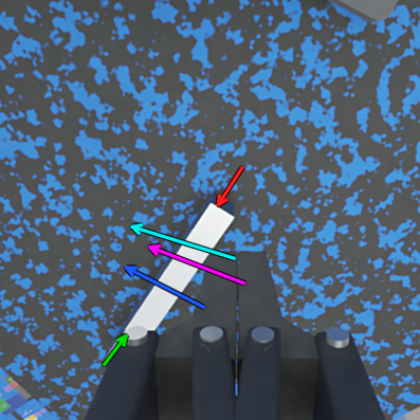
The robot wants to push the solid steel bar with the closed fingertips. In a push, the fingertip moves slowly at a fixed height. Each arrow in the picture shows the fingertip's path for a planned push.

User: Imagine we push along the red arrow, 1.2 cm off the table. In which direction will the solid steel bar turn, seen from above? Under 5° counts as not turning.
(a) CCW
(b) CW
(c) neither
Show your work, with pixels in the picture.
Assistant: The push goes from (242, 167) to (218, 204).
In the picture, it goes mostly down.
The center of mass is at (168, 283).
The push's line passes through the center of mass.
Pushing down, through the center of mass, slides it with almost no turn.
Answer: c
